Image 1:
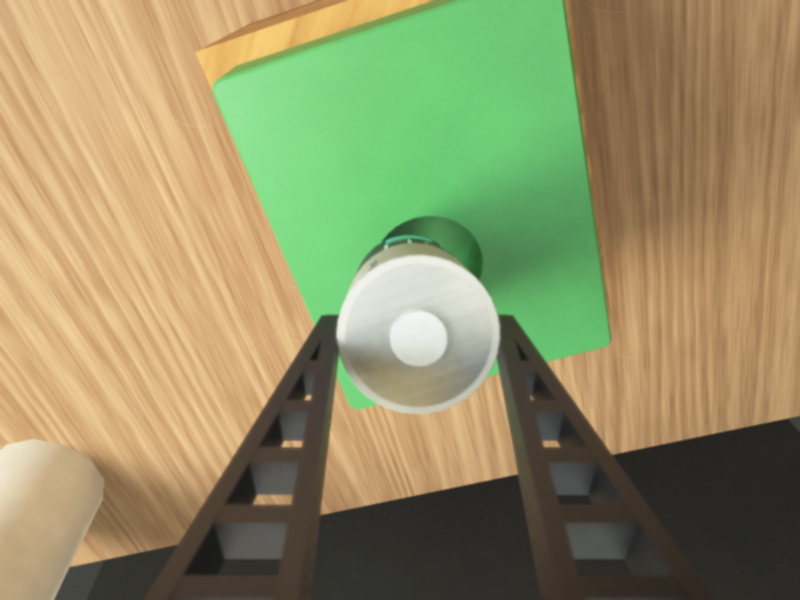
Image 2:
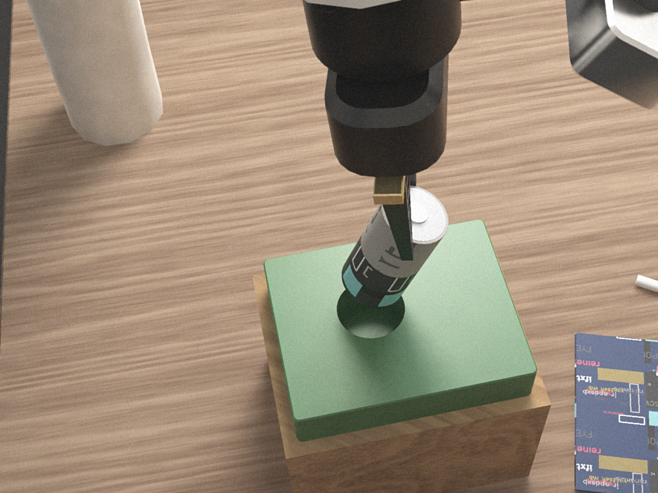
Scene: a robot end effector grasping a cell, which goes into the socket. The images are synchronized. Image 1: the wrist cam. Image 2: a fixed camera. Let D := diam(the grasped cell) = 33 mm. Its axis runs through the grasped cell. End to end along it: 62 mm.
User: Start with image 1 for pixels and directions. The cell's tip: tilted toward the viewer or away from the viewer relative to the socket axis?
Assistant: away
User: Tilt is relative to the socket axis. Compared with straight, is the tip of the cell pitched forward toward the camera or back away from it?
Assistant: The tip is pitched back away from the camera.
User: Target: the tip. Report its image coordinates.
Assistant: (408, 289)
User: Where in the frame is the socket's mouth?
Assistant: (428, 267)
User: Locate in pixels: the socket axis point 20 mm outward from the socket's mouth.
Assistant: (433, 297)
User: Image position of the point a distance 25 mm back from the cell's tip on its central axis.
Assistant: (412, 304)
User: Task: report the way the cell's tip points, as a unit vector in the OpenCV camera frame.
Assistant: [-0.02, -0.17, 0.98]
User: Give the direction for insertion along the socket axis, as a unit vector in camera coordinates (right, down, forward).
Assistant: [-0.03, -0.50, 0.87]
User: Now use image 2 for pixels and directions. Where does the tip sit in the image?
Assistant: (371, 280)
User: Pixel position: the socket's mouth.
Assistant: (370, 308)
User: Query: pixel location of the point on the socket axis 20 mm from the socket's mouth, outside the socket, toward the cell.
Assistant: (370, 287)
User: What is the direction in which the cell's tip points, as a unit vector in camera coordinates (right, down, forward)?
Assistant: [-0.30, 0.53, 0.79]
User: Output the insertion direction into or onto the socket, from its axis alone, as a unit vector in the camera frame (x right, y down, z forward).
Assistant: [0.05, 0.57, 0.82]
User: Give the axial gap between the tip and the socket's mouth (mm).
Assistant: 15.4
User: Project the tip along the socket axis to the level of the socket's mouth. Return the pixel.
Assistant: (372, 296)
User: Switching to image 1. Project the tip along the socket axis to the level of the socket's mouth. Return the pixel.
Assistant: (406, 266)
